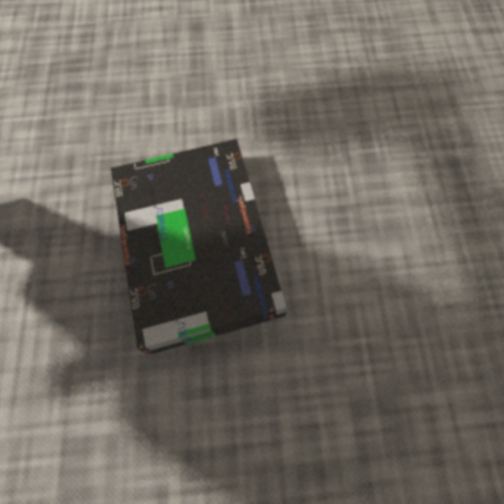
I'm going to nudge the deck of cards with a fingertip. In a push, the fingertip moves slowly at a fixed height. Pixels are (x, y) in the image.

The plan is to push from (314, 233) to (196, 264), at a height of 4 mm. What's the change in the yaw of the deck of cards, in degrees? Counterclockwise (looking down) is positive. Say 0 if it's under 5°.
-20
